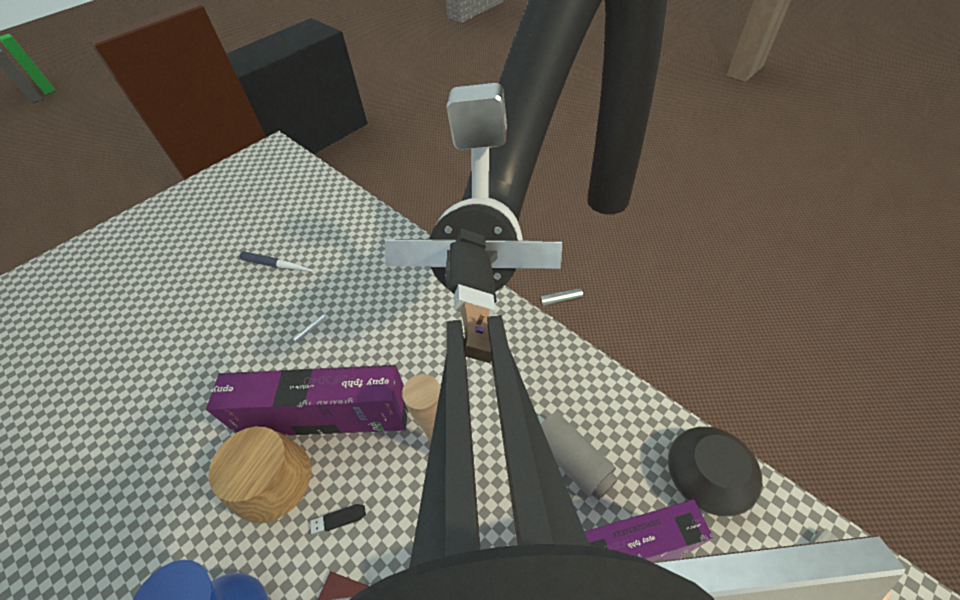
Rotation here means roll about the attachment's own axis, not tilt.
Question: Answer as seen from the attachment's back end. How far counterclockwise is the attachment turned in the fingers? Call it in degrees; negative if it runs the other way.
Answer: -26
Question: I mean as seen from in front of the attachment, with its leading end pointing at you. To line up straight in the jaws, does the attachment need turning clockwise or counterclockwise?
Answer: Clockwise
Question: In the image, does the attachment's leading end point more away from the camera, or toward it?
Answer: Away
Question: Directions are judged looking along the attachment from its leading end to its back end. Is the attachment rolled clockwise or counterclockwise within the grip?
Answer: Counterclockwise
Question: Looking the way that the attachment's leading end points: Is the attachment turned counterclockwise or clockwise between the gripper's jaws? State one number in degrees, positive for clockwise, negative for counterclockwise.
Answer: +26
